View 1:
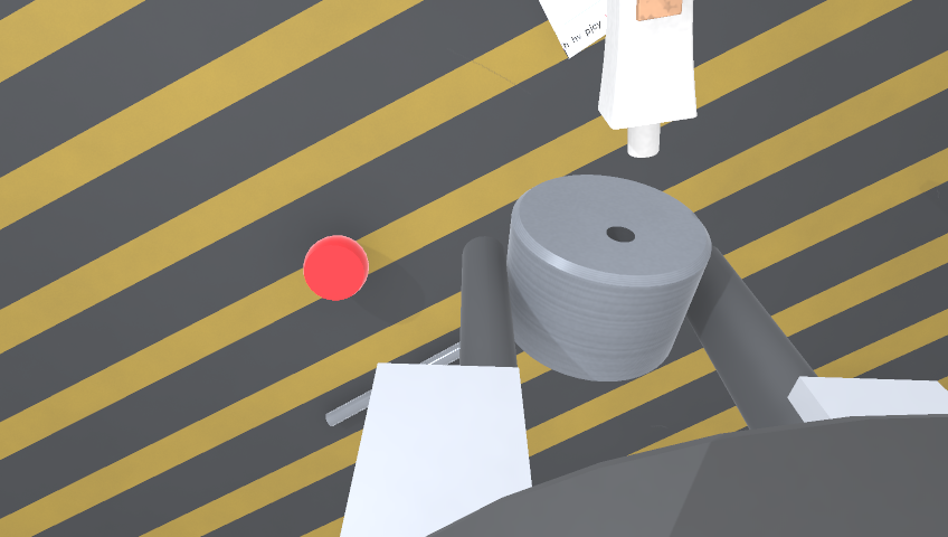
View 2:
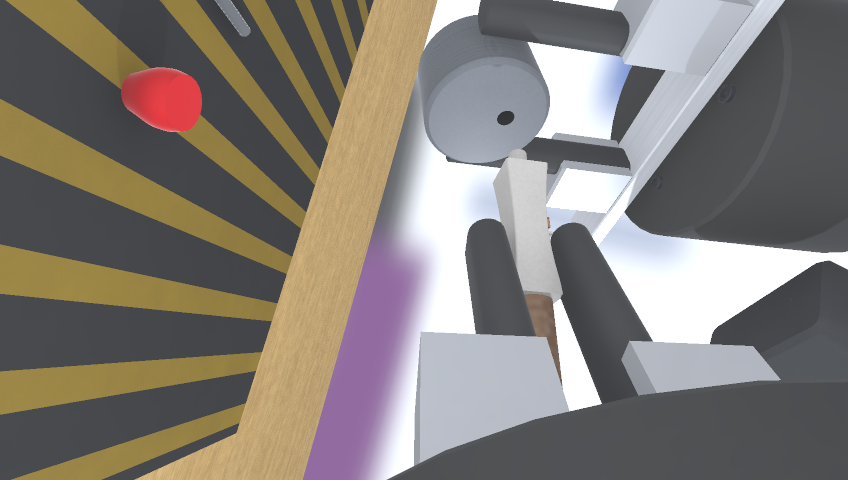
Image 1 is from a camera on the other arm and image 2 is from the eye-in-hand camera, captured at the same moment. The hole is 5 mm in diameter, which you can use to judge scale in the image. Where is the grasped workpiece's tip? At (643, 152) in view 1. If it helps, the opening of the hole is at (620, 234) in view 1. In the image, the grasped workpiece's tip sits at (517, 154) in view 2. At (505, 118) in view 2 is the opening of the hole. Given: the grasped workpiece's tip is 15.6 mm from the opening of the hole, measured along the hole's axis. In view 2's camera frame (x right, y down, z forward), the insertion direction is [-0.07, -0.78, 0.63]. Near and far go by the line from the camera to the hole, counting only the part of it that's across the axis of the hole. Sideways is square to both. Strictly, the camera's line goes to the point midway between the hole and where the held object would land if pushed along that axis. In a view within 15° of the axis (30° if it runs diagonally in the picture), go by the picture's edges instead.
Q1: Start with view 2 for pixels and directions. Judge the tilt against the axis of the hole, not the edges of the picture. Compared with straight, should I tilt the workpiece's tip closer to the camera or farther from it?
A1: Farther from the camera.
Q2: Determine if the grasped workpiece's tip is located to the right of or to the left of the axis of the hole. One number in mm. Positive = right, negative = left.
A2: 0.0
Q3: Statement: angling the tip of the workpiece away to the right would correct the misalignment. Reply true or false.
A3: false
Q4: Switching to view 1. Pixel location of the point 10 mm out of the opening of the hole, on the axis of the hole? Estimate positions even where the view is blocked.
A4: (634, 183)
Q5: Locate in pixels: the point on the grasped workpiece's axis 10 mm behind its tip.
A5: (645, 87)
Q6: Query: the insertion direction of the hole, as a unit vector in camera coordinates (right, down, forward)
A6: [-0.04, 0.79, 0.61]
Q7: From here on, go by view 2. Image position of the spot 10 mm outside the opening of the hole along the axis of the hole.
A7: (512, 140)
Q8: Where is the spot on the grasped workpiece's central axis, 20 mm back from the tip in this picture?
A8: (523, 220)
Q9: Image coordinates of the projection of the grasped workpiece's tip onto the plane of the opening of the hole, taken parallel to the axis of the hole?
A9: (505, 118)
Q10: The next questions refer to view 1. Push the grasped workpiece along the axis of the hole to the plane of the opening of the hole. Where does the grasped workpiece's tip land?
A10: (620, 234)
